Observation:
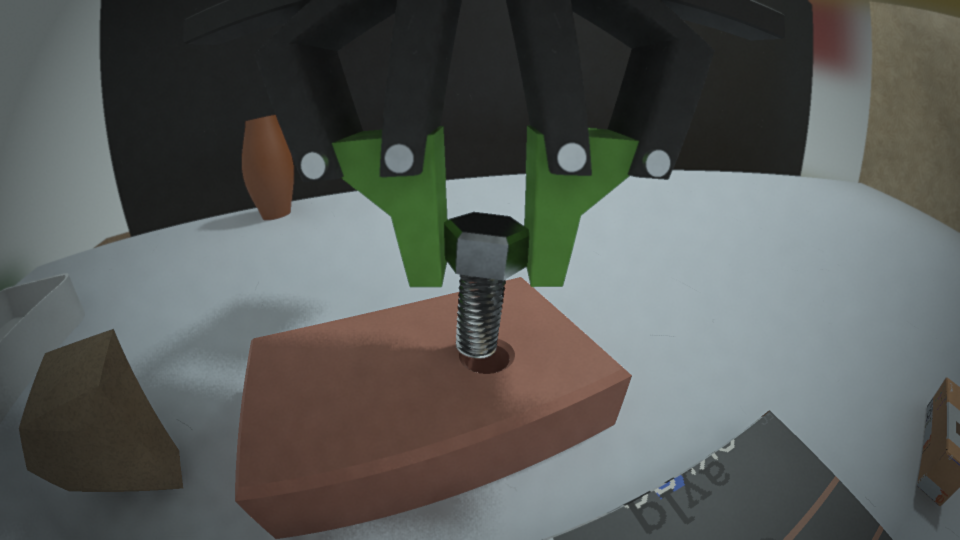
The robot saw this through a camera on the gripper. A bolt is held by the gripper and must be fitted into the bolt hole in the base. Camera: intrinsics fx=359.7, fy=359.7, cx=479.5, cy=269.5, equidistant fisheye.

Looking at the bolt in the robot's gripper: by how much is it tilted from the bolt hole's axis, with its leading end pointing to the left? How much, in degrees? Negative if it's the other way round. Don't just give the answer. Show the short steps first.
Leading end at (476, 346)
30 mm back along its center line: (488, 225)
If it were straight, that would be at (472, 226)
The difference has a component of 15.6 px to the right
At about 5.12 px/mm, that's 15.6 / 5.12 = 3.0 mm
Its rear end leans asin(3.0 / 30) = 6° that way, so its leading end points to the left
=> +6
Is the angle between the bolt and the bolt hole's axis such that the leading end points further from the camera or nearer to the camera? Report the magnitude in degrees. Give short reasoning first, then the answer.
If it were straight, the bolt would be seen about 50° from end-on
It's seen about 52° from end-on
Its rear end leans 52 - 50 = 2° further from the camera, so its leading end points nearer to the camera
=> Nearer, 2°
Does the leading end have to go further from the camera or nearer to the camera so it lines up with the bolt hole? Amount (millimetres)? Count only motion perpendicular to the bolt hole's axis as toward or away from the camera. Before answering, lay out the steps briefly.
Leading end at (476, 346), bolt hole at (486, 354)
Gap along the axis ≈ 1.9 mm
Pushed straight in, it lands at (476, 352)
Its miss has a component of 2.1 px further from the camera
Scale that way ≈ 2.73 px/mm
Offset = 2.1 / 2.73 = 0.8 mm
=> Nearer, 0.8 mm
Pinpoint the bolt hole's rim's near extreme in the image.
(487, 370)
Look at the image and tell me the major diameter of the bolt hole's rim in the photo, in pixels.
46 px
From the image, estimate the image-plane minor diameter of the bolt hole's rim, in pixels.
30 px
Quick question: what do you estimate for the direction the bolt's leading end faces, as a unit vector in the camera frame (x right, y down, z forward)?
[-0.08, 0.90, 0.44]
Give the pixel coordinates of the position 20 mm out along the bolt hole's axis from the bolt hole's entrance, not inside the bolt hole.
(486, 281)
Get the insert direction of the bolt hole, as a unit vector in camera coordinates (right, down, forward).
[0.02, 0.89, 0.46]
